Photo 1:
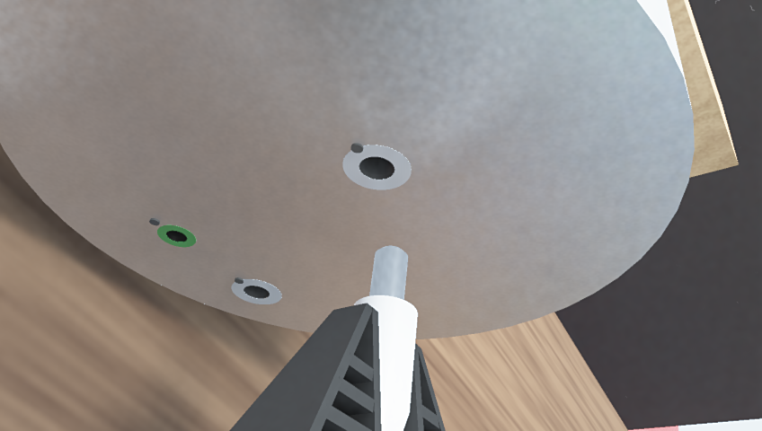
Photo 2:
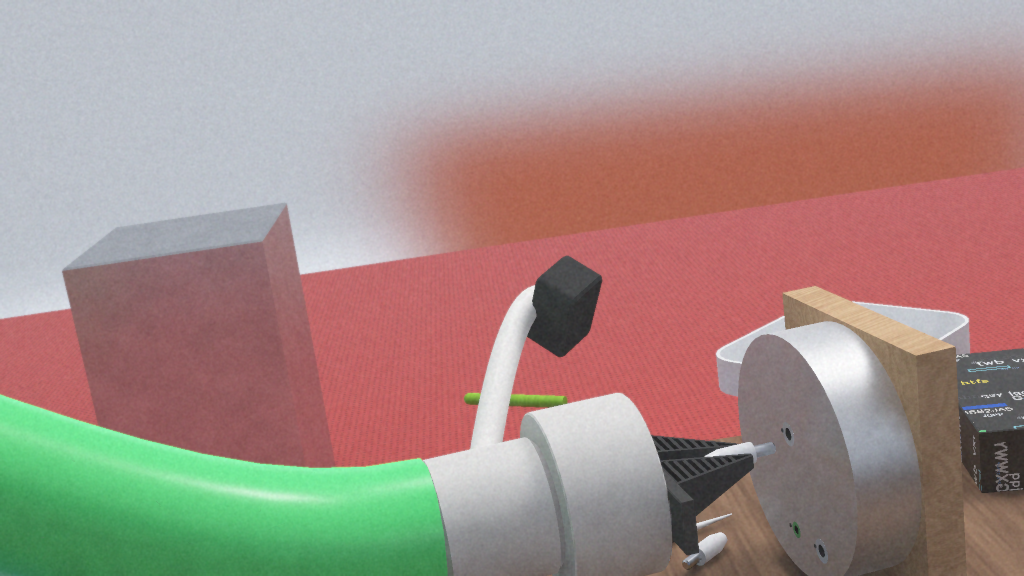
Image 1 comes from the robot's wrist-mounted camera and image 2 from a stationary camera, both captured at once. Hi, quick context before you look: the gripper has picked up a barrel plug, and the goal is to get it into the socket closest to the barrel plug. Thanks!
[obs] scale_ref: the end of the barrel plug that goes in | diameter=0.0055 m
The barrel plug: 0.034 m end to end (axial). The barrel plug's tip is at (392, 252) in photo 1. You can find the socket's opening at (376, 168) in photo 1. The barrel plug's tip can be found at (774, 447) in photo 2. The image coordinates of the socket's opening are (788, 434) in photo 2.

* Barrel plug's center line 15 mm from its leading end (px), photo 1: (382, 334)
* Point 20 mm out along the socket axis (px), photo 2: (748, 443)
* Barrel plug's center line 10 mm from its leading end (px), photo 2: (753, 452)
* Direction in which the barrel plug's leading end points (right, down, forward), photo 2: [0.96, -0.19, 0.21]
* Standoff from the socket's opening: 11.5 mm
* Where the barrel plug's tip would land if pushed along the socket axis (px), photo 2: (796, 441)
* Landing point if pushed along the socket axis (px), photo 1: (398, 197)
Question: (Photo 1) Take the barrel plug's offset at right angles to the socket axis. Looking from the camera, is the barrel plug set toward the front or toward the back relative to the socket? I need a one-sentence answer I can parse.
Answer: It is set toward the back.
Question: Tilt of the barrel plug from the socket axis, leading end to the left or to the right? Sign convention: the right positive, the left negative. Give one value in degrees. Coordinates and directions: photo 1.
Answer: 0
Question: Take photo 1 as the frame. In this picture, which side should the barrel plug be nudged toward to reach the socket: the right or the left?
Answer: It should be nudged toward the left.
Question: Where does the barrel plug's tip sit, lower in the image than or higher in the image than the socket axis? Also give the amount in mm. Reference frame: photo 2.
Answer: Lower, 4.3 mm
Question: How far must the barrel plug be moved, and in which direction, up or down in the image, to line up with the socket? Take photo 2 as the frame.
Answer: 4.3 mm up
